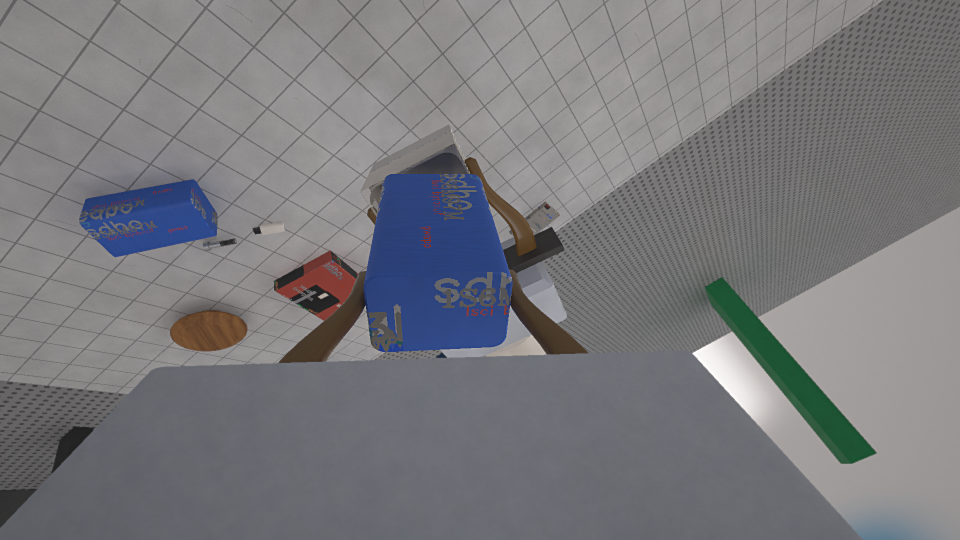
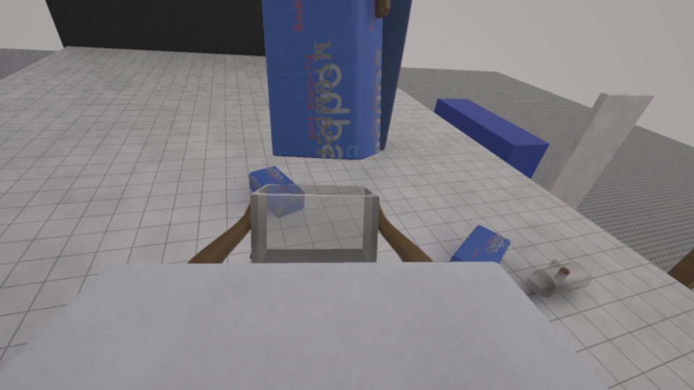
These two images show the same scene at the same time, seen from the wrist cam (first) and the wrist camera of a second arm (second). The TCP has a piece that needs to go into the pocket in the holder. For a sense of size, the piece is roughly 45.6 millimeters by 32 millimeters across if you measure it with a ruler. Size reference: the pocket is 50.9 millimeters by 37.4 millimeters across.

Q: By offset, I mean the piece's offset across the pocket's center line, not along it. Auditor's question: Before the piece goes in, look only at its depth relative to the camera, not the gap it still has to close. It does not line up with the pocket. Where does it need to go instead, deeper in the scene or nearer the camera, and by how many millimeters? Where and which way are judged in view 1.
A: Deeper in the scene, 4.1 mm
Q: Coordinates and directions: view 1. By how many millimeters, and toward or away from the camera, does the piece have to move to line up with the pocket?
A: 4.1 mm away from the camera.
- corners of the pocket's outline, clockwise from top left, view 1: (363, 193), (453, 146), (485, 211), (401, 252)
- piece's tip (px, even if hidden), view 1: (433, 205)
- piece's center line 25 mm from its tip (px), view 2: (326, 99)
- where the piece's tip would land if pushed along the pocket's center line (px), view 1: (433, 194)
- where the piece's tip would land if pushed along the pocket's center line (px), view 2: (326, 189)
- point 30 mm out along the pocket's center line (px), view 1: (426, 223)
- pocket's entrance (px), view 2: (316, 189)
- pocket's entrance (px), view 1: (426, 202)
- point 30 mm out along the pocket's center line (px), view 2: (317, 125)
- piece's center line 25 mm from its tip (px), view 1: (434, 230)
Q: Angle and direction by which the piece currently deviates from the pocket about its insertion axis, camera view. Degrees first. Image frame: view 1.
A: 28° clockwise
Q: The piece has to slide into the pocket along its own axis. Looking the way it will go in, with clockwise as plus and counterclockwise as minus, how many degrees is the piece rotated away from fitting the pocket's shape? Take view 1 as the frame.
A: +28°
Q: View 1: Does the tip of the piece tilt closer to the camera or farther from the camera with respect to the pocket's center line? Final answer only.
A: closer
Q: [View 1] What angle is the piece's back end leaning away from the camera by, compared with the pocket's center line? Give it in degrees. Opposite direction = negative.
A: +7
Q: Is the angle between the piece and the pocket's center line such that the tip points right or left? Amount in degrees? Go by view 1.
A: 1 degree left
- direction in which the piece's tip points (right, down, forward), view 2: [0.01, 0.97, 0.25]
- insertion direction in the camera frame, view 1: [-0.11, -0.46, 0.88]
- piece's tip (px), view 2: (327, 154)
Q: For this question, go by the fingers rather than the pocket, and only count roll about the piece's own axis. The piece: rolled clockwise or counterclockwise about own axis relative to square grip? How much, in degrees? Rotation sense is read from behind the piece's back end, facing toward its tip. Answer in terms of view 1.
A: 0 degrees
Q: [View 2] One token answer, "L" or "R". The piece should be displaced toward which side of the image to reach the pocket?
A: L
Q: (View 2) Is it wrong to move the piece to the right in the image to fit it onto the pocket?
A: Yes
